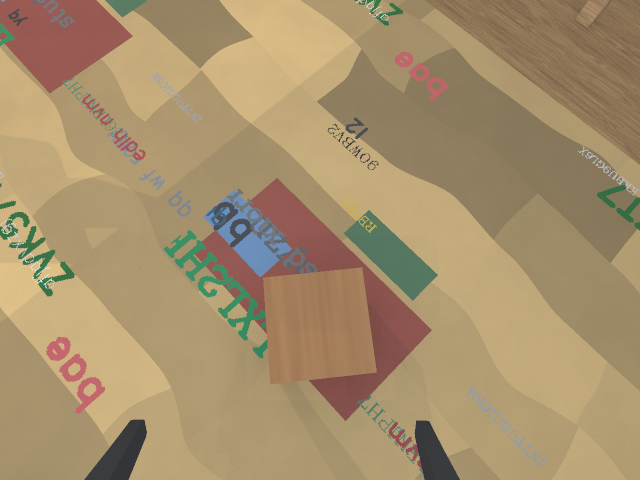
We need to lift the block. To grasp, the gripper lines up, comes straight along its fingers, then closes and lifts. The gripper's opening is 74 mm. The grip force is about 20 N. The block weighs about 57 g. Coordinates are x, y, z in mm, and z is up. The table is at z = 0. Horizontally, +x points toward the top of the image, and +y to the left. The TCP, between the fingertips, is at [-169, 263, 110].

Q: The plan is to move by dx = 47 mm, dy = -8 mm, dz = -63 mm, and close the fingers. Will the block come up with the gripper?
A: No.
